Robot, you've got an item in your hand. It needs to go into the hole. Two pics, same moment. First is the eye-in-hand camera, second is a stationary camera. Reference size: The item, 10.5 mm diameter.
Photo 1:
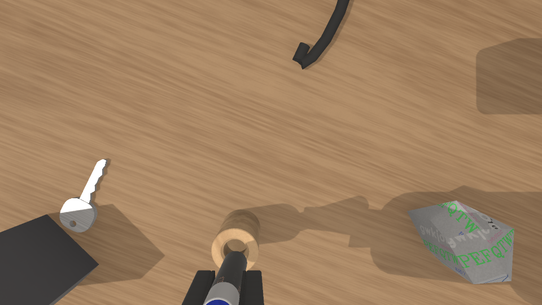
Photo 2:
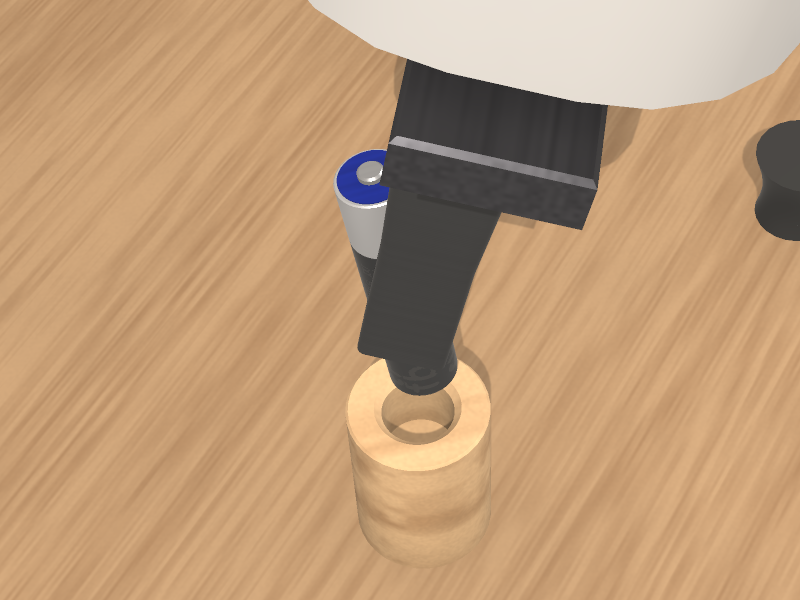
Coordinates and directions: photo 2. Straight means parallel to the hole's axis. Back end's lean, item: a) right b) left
b

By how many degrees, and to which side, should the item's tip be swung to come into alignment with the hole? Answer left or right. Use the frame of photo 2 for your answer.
7 degrees, left

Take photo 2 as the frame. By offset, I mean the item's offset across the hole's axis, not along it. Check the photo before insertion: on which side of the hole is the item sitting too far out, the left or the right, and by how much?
The right, 1.3 mm

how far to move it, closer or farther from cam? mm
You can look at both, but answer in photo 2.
closer, 1.1 mm

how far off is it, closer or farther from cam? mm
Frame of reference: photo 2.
farther, 1.1 mm

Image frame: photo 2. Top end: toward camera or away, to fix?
toward

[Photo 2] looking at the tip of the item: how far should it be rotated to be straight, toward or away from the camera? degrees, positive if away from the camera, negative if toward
+2°

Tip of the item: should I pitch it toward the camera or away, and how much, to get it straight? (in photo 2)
Away, 2°
